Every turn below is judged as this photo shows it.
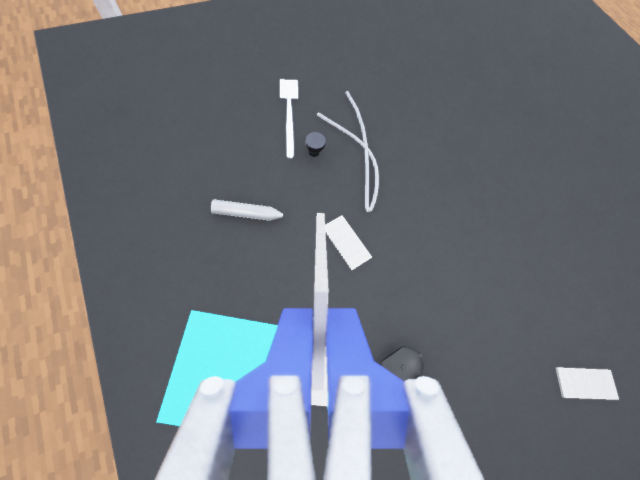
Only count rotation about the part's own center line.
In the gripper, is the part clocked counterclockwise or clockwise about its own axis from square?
Clockwise
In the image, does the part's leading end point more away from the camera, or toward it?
Away
